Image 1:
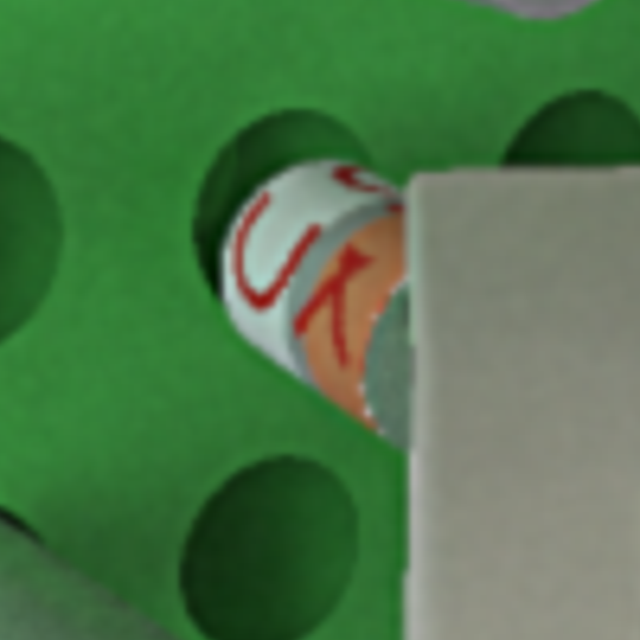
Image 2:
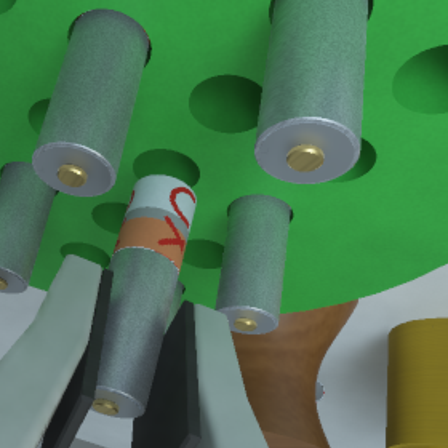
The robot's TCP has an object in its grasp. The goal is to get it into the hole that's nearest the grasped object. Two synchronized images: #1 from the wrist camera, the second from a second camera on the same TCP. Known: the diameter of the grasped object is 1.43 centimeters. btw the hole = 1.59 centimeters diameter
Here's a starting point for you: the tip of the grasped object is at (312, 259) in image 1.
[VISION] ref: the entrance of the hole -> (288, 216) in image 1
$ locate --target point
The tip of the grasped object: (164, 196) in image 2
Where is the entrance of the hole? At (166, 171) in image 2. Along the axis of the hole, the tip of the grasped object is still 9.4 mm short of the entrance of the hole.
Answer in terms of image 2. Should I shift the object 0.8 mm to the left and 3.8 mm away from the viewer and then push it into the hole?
Not yet. Swing the object's tail end 3° to the right and 4° away from the viewer, pivoting on its tip. Then make that move, and slide it straight in.
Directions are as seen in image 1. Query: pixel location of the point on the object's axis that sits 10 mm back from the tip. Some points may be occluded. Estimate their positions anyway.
(384, 305)
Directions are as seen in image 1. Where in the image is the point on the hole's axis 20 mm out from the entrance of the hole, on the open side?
(445, 281)
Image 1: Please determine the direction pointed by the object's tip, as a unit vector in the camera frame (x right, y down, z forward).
[-0.50, -0.36, 0.79]
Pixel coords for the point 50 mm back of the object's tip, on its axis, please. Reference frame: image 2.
(106, 403)
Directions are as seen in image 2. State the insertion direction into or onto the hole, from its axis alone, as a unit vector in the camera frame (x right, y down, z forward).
[0.21, -0.89, 0.41]
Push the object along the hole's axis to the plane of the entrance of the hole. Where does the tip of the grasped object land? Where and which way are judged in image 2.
(171, 162)
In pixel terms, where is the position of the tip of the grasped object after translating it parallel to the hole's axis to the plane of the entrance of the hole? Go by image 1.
(242, 229)
